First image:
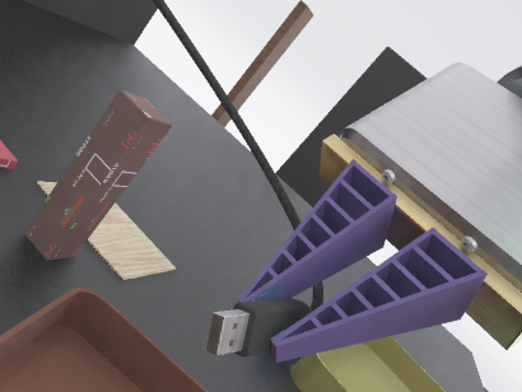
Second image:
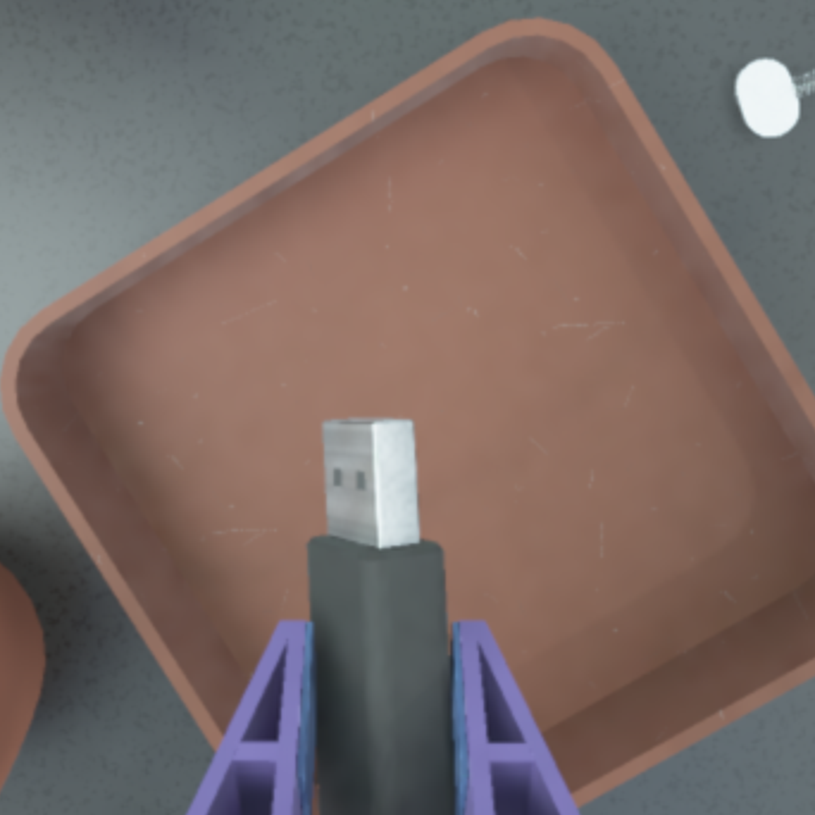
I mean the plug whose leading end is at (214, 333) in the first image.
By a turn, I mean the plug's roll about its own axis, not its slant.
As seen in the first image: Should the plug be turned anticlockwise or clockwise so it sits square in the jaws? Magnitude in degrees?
clockwise, 28°

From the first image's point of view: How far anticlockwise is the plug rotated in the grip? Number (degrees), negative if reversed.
28
